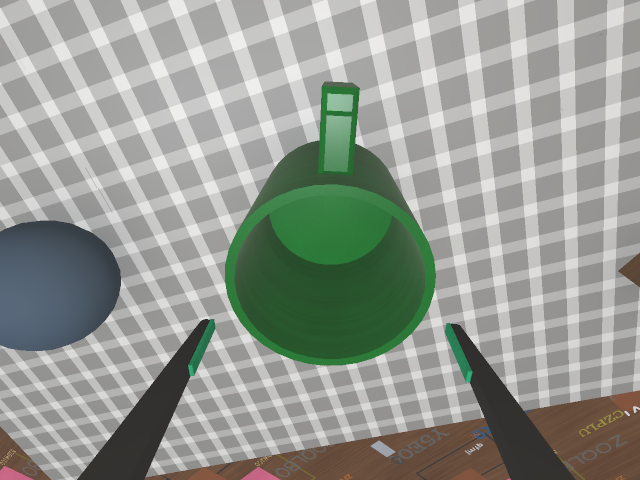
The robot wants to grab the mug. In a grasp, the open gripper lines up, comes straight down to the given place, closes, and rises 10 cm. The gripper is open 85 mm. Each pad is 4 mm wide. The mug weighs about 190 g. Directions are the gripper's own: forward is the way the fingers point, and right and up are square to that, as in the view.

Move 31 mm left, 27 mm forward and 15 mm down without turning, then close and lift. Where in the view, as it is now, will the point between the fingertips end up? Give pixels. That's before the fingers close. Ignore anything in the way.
(261, 312)

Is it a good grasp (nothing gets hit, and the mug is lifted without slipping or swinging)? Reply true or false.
false
